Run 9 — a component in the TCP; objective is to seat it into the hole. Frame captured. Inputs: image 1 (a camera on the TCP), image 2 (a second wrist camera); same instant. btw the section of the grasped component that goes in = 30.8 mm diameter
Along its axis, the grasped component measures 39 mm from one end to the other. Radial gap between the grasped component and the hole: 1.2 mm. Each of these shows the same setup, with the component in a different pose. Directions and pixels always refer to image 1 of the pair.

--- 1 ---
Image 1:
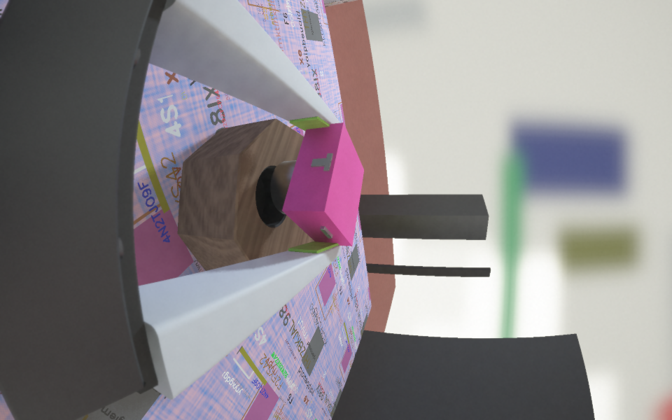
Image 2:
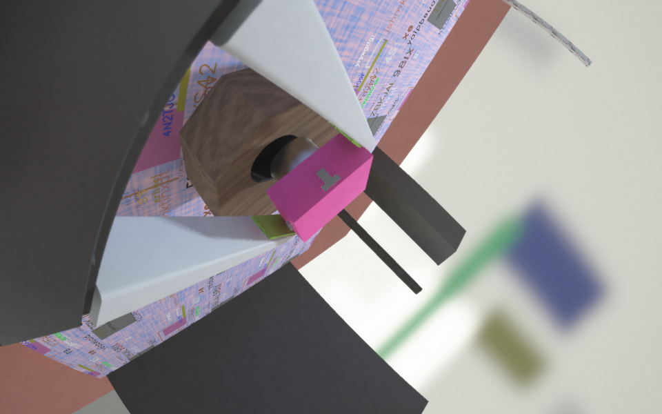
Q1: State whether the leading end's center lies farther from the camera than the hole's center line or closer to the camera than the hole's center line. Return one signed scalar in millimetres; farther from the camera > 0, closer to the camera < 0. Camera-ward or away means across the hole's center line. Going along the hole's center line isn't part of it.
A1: 7.3
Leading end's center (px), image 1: [284, 187]
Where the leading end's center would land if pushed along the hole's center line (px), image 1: [280, 188]
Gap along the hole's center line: 2.6 mm

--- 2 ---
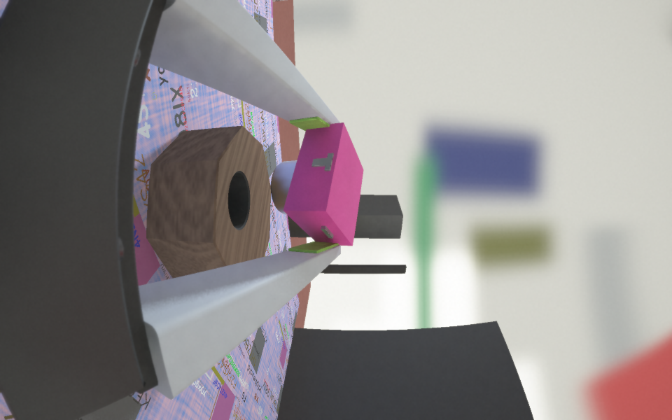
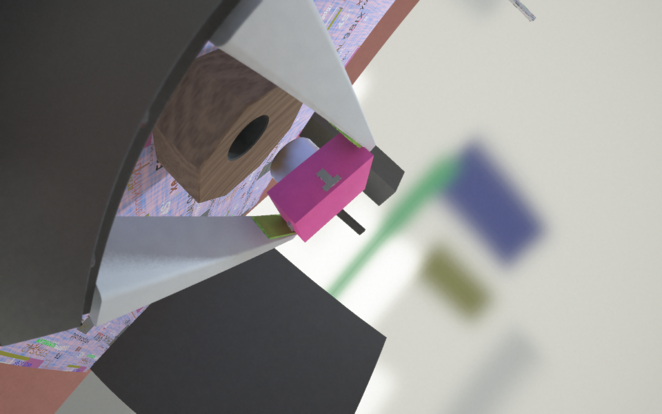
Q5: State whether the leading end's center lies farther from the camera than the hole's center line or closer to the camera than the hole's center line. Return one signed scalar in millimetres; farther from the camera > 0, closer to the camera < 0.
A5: 2.3
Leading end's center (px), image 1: [284, 188]
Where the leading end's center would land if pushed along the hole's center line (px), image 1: [241, 188]
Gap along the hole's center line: 26.9 mm
